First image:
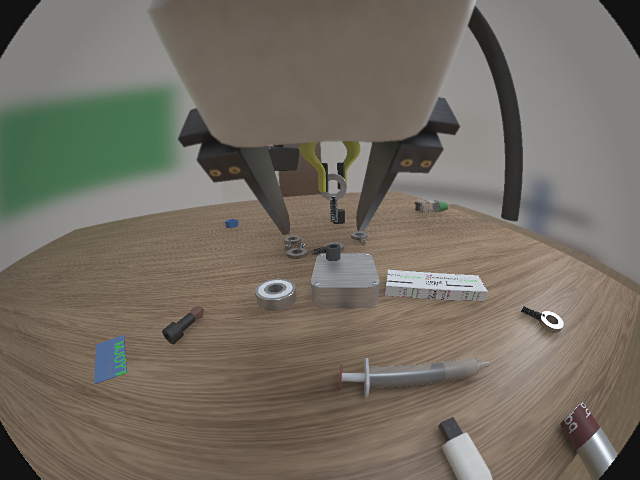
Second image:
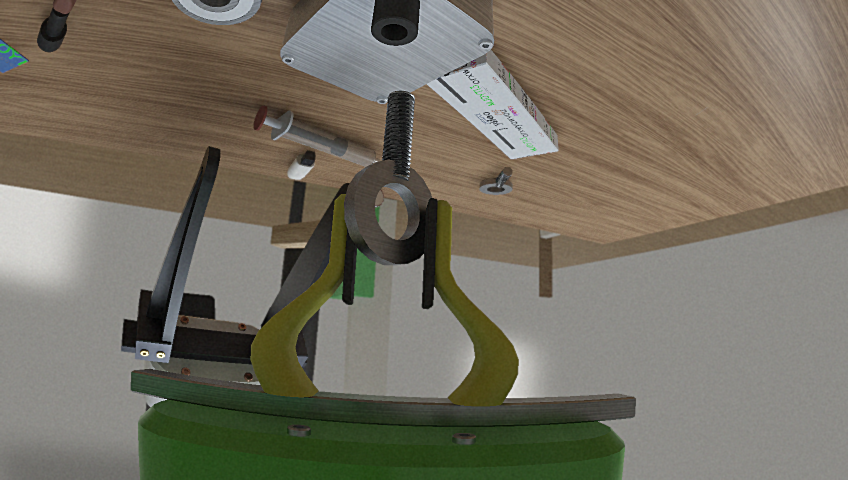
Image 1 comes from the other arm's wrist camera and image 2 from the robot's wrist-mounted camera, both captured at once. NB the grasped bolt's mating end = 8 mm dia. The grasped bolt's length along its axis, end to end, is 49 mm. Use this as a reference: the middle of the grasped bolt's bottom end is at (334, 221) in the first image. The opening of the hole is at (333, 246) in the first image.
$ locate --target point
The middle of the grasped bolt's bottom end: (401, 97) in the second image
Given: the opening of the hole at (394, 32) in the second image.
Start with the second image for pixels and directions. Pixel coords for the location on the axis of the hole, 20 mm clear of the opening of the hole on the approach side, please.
(389, 82)
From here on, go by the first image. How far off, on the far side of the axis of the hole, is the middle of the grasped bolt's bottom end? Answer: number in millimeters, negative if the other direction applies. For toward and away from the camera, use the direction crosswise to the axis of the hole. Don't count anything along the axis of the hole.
4.4
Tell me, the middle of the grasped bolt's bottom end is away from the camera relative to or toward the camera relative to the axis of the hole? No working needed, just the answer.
away
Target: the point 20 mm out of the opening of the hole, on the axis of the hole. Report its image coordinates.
(332, 228)
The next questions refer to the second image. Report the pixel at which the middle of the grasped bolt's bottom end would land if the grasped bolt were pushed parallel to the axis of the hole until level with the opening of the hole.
(407, 28)
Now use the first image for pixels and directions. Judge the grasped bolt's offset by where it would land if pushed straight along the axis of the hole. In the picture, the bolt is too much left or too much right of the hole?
Too much right
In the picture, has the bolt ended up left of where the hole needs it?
No
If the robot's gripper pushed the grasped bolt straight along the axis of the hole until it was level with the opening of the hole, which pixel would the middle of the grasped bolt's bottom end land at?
(334, 244)
